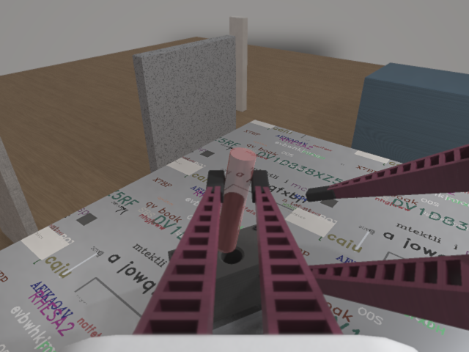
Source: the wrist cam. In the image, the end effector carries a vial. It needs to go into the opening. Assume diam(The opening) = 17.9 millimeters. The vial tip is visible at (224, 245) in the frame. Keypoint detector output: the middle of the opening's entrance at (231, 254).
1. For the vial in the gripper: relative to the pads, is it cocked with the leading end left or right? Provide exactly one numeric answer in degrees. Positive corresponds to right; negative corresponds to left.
-9.9

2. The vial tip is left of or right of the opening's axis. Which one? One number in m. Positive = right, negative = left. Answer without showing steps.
-0.005

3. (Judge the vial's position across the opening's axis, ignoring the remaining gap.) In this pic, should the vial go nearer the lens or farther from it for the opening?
Farther

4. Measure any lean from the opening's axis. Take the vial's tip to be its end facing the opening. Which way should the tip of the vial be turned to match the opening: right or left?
Right
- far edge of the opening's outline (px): (231, 246)
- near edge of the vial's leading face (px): (224, 252)
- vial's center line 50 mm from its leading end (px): (235, 189)
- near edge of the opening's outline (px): (231, 262)
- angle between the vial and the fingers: 90.1°
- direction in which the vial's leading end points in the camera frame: [-0.17, 0.84, 0.52]
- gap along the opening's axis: 0.029 m
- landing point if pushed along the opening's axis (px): (225, 273)
